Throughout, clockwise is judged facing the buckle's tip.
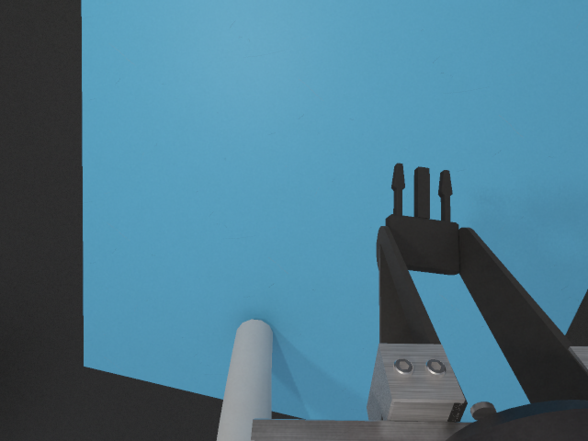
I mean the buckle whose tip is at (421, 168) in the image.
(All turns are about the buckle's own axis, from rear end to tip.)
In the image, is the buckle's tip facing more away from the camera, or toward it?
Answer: Away
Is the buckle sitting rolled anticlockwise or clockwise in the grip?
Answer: Anticlockwise
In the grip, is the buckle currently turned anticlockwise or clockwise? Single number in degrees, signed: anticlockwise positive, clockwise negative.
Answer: 6
